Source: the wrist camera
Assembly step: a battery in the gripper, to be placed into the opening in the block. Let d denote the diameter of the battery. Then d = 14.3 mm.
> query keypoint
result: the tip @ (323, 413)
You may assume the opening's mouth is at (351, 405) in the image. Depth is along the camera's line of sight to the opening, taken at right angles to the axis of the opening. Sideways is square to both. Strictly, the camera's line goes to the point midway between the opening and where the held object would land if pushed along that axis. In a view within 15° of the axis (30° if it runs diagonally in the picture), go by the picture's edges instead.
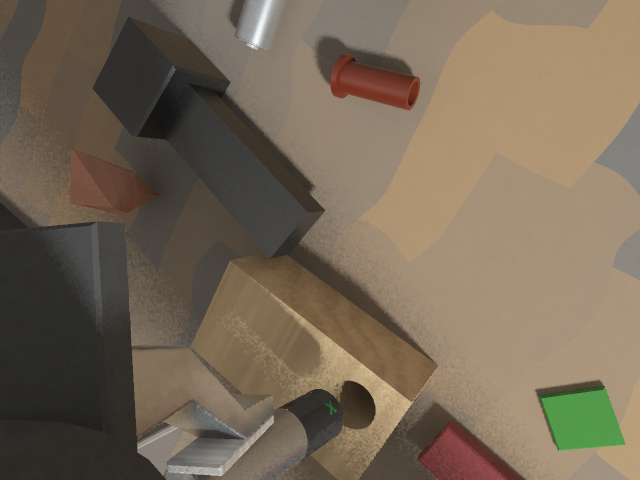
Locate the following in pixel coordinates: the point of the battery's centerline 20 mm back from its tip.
(278, 440)
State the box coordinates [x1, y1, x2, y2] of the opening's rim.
[329, 380, 375, 429]
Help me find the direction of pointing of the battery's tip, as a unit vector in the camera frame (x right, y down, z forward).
[0.57, -0.05, 0.82]
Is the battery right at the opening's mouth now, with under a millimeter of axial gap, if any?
No
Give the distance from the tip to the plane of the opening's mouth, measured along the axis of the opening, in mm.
13
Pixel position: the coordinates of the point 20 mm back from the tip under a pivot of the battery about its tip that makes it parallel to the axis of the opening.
(287, 447)
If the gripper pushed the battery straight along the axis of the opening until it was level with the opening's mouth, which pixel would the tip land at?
(341, 396)
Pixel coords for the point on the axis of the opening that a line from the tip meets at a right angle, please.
(334, 423)
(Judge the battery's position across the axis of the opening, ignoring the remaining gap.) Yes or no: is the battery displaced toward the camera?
No
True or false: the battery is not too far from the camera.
False
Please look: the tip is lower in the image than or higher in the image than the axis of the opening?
Higher
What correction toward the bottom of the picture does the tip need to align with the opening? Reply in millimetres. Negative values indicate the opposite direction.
4
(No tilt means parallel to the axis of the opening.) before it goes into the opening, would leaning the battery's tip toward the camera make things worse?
yes
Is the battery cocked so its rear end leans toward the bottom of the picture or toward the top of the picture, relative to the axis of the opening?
Up
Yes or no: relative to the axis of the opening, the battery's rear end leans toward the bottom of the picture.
No
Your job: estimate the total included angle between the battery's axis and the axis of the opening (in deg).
8
